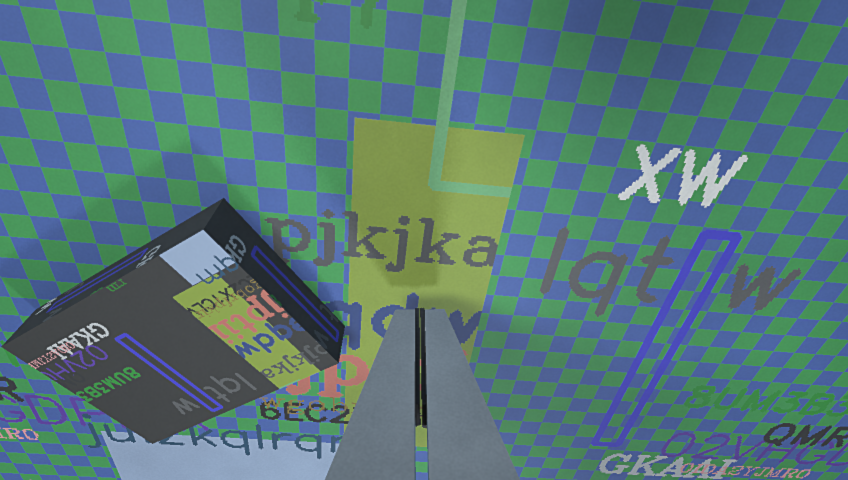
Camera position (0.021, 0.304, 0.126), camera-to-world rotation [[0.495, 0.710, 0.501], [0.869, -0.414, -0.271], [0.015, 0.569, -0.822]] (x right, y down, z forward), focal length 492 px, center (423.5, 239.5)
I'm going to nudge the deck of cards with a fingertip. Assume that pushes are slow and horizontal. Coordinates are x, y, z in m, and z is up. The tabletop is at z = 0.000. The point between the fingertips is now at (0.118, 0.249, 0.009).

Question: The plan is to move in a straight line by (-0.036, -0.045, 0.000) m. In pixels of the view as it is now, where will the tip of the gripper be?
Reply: (238, 298)

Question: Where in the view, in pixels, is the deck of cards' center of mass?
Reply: (183, 335)

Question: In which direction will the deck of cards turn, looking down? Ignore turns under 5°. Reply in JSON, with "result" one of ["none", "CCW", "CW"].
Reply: {"result": "CCW"}

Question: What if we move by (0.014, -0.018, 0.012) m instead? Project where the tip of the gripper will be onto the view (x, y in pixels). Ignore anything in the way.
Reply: (391, 392)
